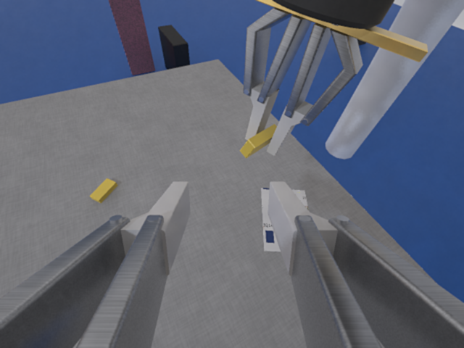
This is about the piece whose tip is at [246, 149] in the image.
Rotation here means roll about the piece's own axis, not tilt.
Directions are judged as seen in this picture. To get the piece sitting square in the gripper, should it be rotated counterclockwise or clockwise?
counterclockwise

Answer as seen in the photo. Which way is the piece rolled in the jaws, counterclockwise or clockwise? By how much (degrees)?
16° clockwise

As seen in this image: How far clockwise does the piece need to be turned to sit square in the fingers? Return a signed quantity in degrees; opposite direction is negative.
-16
